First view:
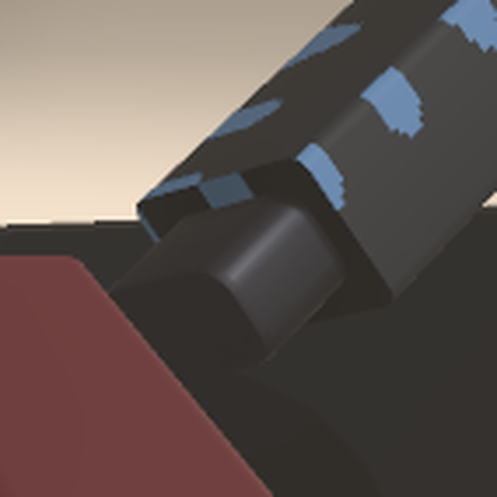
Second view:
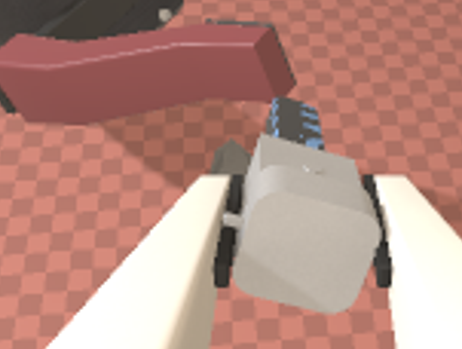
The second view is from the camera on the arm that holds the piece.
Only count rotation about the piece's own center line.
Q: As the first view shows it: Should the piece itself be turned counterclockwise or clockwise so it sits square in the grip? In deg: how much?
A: clockwise, 18°
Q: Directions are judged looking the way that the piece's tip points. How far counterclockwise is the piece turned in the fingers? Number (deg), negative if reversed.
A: -18
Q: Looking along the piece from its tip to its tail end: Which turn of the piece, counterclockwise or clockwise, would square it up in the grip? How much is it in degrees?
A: clockwise, 18°
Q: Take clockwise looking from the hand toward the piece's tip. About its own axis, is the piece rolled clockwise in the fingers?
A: yes
